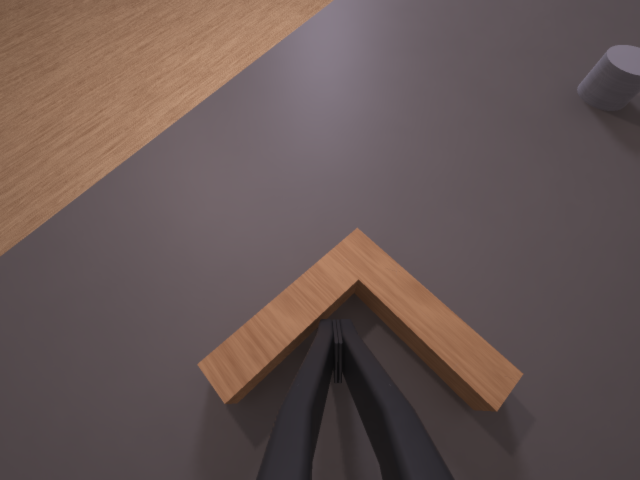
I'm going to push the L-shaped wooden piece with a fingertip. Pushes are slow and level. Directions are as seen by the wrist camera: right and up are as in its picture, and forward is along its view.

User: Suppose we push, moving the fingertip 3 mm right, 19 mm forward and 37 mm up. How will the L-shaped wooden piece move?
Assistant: It slides, and turns clockwise by about 25° (seen from above).

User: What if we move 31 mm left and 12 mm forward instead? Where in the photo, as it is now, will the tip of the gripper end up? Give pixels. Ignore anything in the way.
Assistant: (285, 331)

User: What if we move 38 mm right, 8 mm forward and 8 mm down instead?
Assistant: (396, 345)
